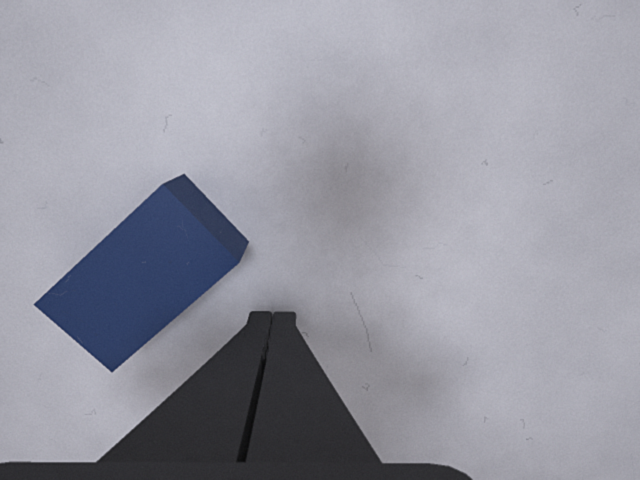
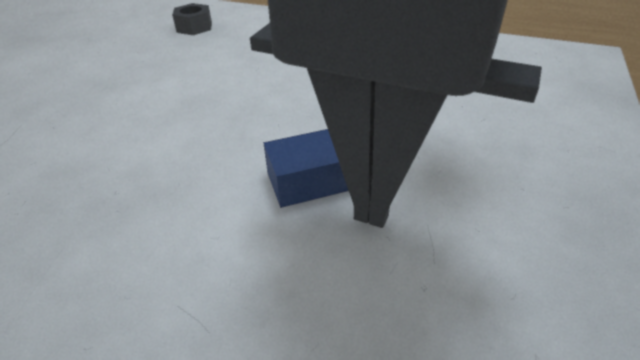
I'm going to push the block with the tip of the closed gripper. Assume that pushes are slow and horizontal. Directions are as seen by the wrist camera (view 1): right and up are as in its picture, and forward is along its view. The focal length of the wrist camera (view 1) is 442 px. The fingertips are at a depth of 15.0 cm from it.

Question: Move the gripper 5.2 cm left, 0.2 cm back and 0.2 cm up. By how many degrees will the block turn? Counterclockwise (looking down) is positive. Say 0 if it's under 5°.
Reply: -29

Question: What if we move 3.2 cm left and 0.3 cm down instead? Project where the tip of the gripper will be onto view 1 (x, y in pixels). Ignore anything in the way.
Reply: (178, 333)

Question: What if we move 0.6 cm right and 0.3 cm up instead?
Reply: (289, 315)
